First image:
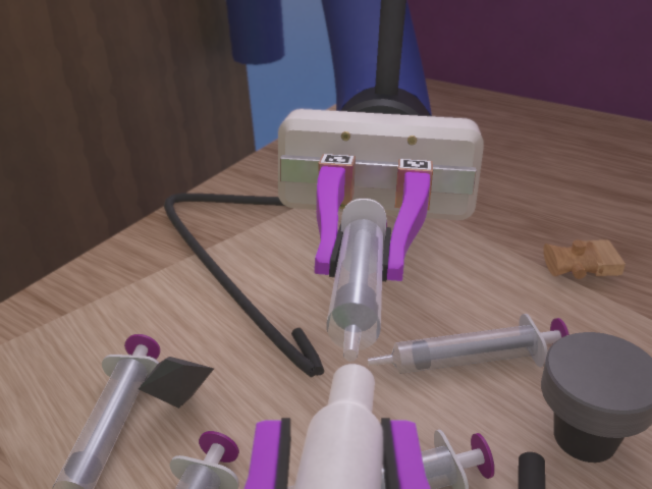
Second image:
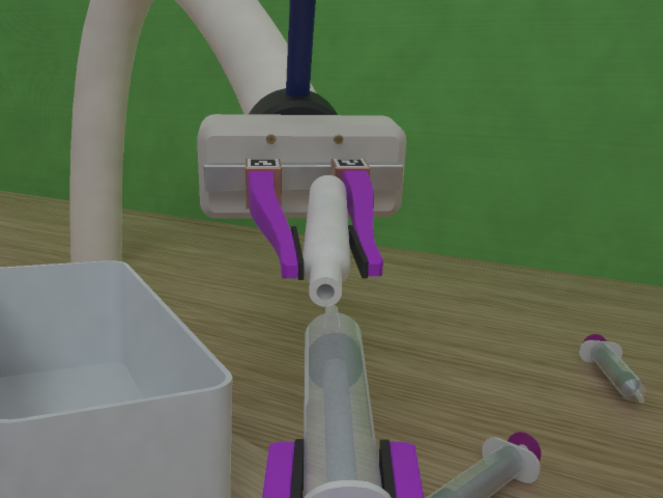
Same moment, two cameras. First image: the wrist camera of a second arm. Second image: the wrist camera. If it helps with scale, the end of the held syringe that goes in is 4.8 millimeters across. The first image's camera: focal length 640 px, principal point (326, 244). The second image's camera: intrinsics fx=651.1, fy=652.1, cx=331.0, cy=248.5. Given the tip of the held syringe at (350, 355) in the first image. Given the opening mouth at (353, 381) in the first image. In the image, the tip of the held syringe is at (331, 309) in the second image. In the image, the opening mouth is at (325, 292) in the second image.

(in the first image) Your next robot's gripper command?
Swing the held syringe's tail end 2.0° towards the camera, pivoting on its tip. Shift the held syringe 1.9 mm right. Then push it straight in.
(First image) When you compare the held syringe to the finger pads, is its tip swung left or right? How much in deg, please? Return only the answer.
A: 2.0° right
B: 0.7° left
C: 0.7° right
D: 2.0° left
A
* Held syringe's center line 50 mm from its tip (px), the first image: (358, 277)
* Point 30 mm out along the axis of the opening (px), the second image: (324, 339)
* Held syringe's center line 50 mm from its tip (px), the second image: (338, 415)
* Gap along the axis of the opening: 11.8 mm
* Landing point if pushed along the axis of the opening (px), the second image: (331, 292)
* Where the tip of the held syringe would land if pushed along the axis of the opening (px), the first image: (346, 381)
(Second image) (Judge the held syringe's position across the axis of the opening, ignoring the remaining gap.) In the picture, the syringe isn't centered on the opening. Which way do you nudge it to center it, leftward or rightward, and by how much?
Leftward, 1.9 mm
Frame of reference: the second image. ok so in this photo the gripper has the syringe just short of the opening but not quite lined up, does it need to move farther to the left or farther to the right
farther to the left
